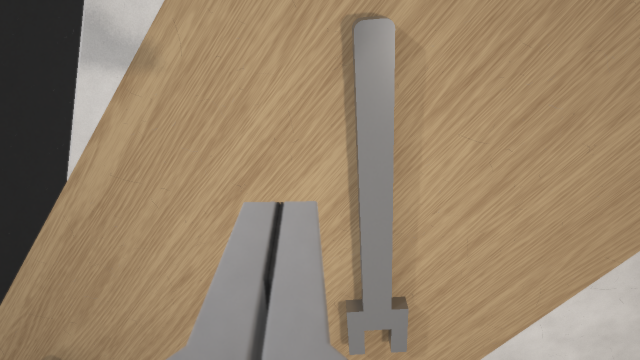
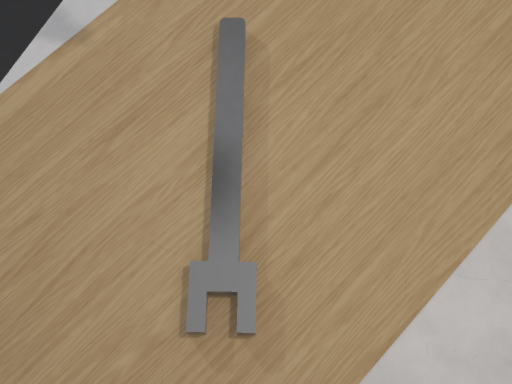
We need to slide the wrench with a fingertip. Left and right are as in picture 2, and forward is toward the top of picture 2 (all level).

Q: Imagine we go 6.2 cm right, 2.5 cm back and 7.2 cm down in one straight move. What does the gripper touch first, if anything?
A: Nothing
